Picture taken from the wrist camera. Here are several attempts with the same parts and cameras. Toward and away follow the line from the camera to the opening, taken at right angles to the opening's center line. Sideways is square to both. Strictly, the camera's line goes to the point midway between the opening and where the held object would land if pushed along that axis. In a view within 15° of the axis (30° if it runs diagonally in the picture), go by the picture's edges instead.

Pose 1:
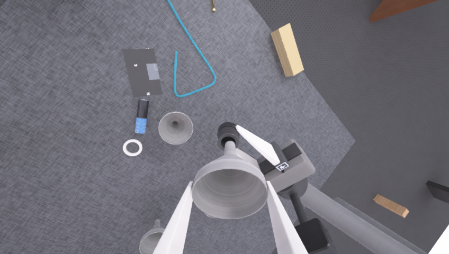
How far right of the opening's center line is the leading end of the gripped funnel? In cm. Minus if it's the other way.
+0.21

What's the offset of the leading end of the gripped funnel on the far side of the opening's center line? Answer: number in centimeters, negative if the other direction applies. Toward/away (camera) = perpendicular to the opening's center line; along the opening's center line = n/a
+0.03

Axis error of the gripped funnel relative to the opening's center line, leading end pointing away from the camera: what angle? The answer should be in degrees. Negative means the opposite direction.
-3

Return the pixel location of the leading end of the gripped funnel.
(230, 144)

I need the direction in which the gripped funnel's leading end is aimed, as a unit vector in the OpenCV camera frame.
[0.01, -0.51, 0.86]

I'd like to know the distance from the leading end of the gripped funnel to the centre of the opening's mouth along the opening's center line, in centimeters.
0.39 cm

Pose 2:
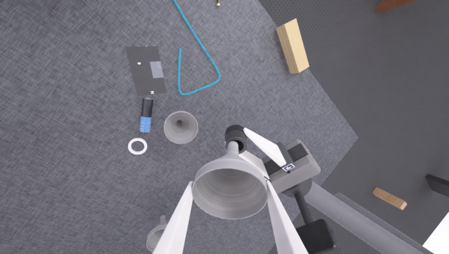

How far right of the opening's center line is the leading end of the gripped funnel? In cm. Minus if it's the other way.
-0.34

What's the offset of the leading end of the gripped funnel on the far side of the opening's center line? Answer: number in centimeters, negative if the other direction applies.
-0.30

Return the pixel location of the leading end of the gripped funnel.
(233, 145)

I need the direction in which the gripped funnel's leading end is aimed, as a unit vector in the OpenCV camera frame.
[0.07, -0.50, 0.86]

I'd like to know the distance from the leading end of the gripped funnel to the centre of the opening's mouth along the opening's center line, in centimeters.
0.21 cm

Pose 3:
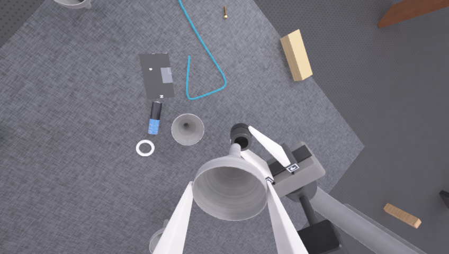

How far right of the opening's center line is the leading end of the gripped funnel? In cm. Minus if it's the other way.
-0.64

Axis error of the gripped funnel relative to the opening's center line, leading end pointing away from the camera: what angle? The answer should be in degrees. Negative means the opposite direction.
-1

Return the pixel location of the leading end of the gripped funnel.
(235, 147)

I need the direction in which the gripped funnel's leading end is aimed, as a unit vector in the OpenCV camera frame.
[0.12, -0.46, 0.88]

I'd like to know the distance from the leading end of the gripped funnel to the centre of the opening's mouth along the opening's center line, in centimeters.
1.06 cm

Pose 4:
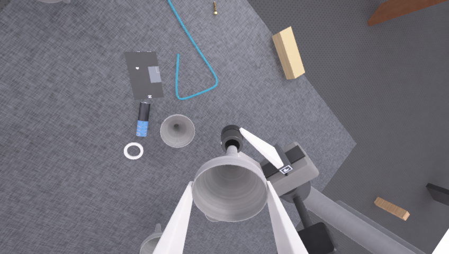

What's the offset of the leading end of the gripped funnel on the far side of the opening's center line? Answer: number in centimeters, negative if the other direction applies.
+0.49

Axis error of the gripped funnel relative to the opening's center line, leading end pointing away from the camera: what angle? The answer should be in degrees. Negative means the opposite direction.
+2

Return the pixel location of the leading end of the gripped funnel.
(232, 149)

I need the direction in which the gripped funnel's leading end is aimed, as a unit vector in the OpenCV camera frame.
[0.05, -0.41, 0.91]

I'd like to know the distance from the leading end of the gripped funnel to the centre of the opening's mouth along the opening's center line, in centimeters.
0.05 cm

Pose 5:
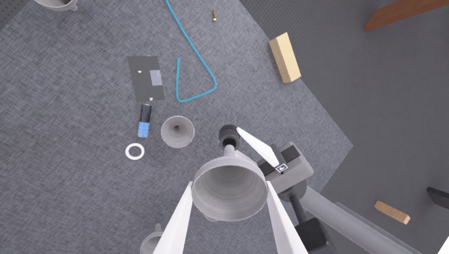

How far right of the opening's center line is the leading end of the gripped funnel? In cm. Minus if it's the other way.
0.00

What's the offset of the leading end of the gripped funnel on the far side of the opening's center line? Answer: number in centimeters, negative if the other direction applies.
0.00

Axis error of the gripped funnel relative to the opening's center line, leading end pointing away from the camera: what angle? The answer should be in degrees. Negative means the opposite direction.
0

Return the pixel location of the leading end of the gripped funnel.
(229, 148)

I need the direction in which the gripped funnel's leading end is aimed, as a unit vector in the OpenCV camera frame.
[0.00, -0.43, 0.90]

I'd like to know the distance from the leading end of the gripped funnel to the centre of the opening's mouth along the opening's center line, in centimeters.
1.09 cm

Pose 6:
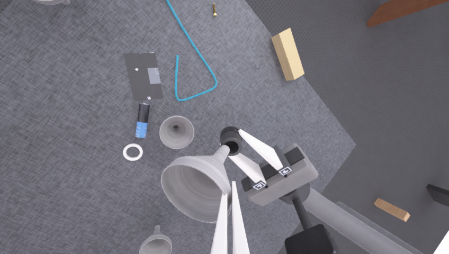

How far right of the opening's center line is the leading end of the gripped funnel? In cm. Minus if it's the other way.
-0.66

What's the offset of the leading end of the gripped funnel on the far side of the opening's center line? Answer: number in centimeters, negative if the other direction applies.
+0.05

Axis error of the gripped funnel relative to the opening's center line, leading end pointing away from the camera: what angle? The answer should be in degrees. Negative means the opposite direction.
-1

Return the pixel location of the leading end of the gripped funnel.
(225, 149)

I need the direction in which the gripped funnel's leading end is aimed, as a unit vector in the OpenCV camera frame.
[0.36, -0.43, 0.83]

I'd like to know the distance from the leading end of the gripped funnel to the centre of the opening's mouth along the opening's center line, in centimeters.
0.30 cm

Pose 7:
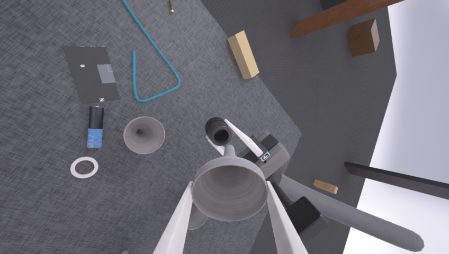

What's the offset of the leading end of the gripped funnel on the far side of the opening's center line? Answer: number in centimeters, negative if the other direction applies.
+1.64

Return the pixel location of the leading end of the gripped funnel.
(229, 148)

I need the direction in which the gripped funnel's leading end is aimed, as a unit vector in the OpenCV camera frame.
[0.00, -0.43, 0.90]

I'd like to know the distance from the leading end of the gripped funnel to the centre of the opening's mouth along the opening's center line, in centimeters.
0.46 cm

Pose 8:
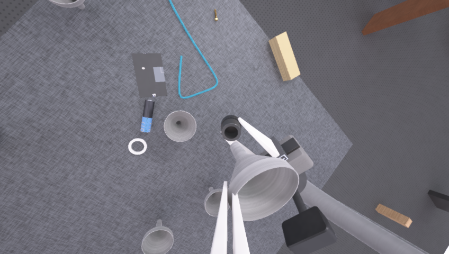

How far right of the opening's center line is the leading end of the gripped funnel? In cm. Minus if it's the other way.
+0.33

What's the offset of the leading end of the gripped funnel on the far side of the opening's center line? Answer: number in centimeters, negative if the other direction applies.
+0.41

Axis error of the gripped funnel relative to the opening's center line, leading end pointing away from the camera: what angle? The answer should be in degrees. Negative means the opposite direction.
-9

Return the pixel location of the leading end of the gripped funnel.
(234, 146)

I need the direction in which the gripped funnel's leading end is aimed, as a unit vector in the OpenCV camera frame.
[-0.34, -0.49, 0.80]

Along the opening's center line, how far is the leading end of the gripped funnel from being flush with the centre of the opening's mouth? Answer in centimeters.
Can't tell exactly from this far: about 1.40 to 3.60 cm. A closer look would help.
